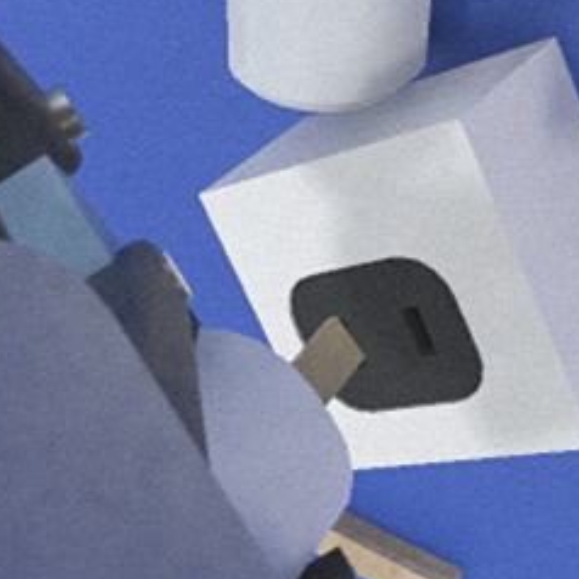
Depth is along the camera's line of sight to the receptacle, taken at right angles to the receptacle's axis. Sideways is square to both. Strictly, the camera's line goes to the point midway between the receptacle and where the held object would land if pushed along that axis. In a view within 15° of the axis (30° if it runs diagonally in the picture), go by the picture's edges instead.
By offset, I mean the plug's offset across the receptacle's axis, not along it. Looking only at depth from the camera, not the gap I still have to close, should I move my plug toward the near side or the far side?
Toward the far side.
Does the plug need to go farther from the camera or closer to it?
Farther from the camera, by 7.1 mm.
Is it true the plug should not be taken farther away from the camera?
No
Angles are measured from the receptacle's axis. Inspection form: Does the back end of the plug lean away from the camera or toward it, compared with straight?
The back end leans 7.4° toward the camera.
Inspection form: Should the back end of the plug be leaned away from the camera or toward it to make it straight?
The back end should be leaned 7.4° away from the camera.
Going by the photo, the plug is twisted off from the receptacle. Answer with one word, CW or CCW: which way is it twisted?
CCW
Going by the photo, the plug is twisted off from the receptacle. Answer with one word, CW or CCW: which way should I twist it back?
CW
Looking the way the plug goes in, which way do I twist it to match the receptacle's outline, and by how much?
Clockwise, 11.6°
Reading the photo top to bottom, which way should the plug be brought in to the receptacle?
Toward the bottom
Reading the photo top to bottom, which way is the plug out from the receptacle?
Toward the top
